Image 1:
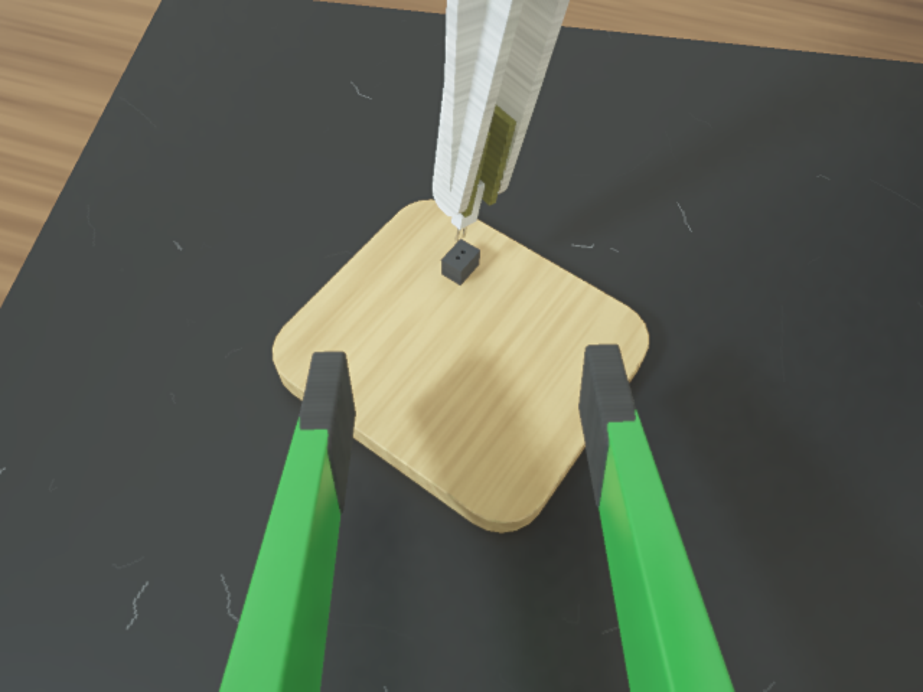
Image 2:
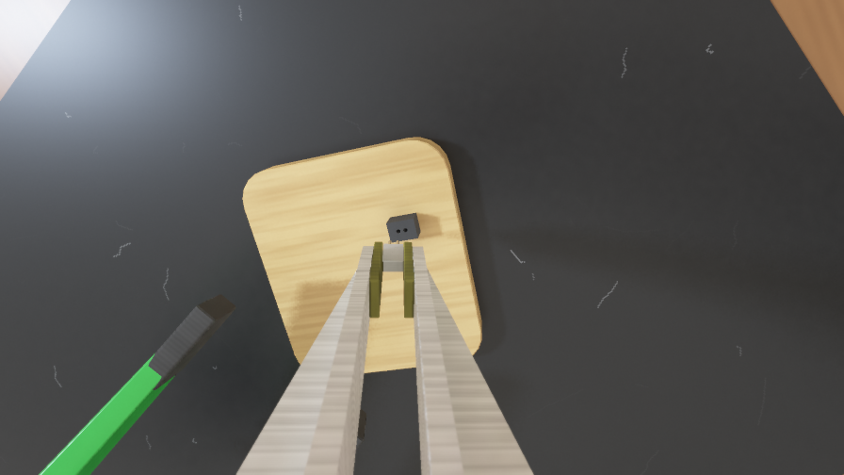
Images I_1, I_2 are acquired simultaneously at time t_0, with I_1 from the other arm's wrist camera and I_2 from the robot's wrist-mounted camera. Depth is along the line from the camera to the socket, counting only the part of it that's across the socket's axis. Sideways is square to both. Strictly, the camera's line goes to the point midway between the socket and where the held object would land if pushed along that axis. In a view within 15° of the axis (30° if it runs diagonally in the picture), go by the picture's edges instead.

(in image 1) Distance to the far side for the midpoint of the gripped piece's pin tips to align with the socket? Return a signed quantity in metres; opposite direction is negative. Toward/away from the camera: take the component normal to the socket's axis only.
0.0013
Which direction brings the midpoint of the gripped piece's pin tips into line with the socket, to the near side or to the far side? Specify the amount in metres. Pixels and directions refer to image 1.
Far side, 0.0013 m
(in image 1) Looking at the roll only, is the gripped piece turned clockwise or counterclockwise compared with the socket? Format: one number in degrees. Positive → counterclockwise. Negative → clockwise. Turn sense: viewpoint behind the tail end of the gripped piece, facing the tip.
-14
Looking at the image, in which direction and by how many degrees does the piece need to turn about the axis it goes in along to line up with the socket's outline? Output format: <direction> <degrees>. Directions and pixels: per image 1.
counterclockwise 14
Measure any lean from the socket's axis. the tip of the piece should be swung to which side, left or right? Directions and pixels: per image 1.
right
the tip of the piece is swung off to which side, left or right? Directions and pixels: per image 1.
left
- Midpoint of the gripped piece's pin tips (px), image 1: (459, 238)
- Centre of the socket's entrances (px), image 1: (460, 254)
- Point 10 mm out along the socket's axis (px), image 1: (461, 233)
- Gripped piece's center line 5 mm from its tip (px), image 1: (462, 225)
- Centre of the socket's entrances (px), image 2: (402, 230)
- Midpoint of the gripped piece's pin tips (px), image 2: (393, 241)
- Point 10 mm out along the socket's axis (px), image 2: (396, 240)
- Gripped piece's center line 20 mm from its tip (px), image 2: (392, 266)
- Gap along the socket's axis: 0.0092 m
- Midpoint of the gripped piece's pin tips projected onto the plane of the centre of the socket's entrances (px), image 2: (398, 232)
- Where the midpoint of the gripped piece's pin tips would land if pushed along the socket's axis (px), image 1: (459, 258)
